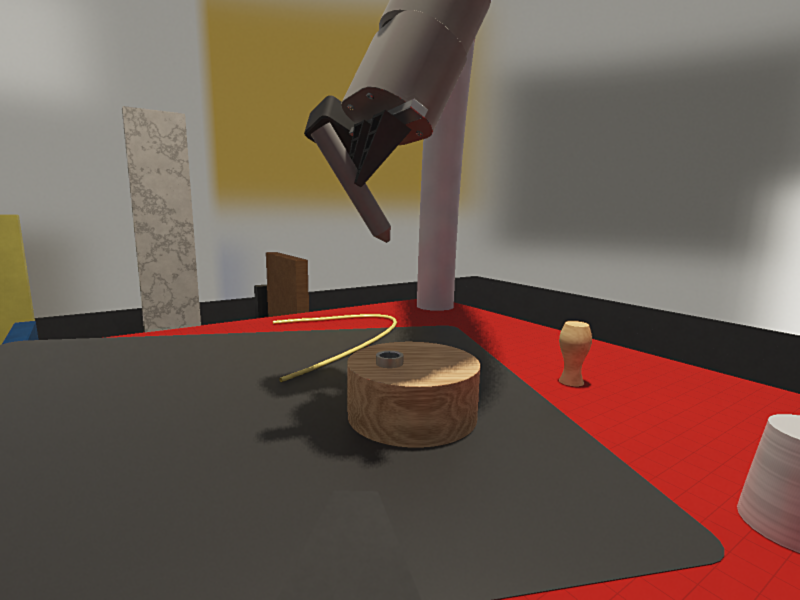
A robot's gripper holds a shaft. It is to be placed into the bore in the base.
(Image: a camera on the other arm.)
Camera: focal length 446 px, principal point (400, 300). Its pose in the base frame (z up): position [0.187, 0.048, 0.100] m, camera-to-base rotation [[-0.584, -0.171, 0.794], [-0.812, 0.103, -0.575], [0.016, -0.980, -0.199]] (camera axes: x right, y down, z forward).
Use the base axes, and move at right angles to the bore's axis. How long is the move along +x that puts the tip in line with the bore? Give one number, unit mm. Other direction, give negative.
-4.3

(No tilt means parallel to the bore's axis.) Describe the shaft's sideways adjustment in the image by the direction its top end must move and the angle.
Right, 31°

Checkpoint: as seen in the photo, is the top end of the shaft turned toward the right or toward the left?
left

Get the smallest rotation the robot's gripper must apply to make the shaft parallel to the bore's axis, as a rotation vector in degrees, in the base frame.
[31, -11, 0]

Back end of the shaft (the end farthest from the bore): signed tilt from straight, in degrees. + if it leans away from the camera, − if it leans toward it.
-10°

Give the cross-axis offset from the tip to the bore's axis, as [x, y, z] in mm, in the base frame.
[-4.3, 0.6, 0.0]

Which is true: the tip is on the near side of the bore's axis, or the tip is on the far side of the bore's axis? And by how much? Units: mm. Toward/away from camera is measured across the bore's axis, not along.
Hard to tell from this view: probably between 2.0 mm to the far side and 13.0 mm to the far side. A closer look or another angle would help.
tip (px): (388, 241)
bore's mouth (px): (389, 354)
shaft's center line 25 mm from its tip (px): (370, 211)
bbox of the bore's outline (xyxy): [379, 351, 399, 358]
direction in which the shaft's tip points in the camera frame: [0.50, 0.80, 0.32]
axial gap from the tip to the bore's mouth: 85.7 mm
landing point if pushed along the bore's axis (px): (387, 353)
